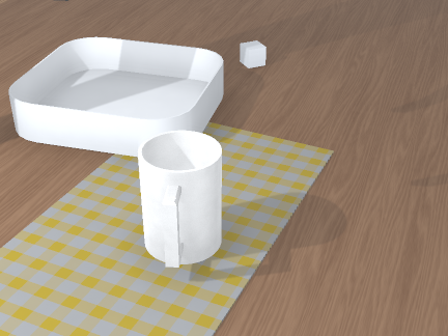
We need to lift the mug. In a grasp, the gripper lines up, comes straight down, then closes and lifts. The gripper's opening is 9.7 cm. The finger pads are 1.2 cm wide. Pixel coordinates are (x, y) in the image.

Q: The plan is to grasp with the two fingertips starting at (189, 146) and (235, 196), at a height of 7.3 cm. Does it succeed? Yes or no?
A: No
